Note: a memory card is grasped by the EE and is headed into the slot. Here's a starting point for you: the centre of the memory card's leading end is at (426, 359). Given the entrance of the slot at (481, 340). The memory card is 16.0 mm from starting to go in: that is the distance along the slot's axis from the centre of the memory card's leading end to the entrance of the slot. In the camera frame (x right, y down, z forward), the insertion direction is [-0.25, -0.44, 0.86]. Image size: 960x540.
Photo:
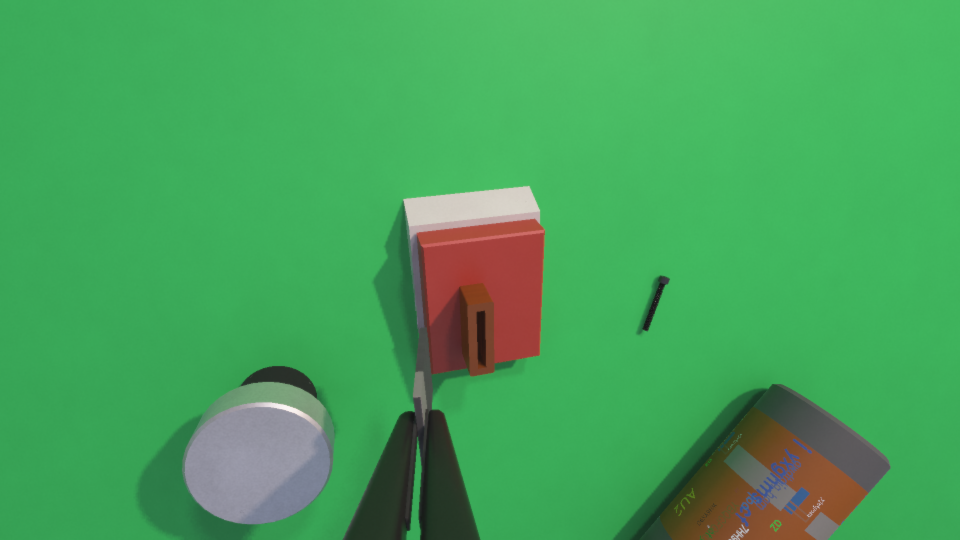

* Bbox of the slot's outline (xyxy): [476, 310, 486, 368]
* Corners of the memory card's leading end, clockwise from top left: (419, 327), (426, 327), (432, 389), (426, 389)
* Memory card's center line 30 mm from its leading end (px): (421, 427)
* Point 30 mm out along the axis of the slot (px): (505, 395)
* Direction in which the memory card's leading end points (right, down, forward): [-0.05, -0.43, 0.90]
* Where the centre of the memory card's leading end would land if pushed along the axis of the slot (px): (419, 331)

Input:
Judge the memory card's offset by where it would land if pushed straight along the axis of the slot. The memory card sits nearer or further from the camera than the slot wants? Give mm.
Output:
Nearer, 12.9 mm.

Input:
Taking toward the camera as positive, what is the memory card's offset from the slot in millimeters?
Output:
12.9 mm

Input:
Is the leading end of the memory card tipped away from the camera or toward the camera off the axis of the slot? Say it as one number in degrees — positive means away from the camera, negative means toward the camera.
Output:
4

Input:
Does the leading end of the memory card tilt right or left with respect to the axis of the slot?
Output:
Right
